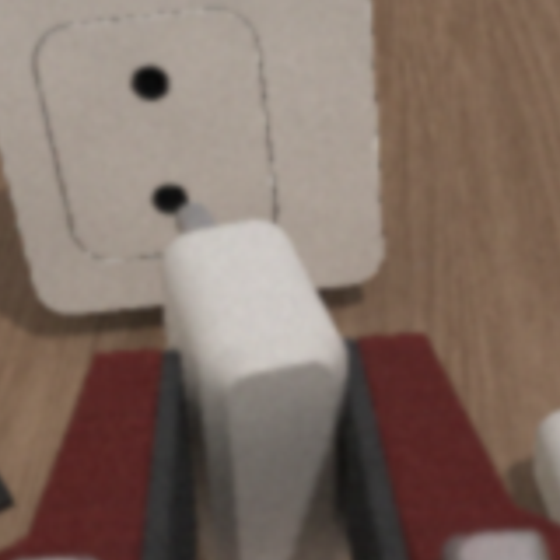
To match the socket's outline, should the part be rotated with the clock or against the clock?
against

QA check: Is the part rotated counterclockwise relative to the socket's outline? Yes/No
No

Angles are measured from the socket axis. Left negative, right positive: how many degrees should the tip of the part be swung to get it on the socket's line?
13°

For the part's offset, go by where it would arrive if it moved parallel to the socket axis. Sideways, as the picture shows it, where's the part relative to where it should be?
Too far right
